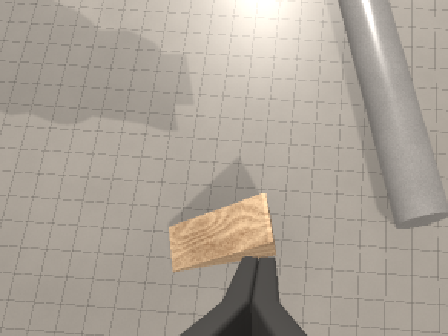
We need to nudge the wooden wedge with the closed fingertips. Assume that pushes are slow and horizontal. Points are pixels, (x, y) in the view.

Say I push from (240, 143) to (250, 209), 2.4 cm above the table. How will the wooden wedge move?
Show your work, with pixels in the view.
In the view, it goes mostly down.
The center of mass is at (234, 234). Projected to the push's height, it's at (231, 230).
The push's line passes right of the center of mass.
Pushing down, right of the center of mass, turns it clockwise.
Answer: It slides, and turns clockwise by about 40° (seen from above).
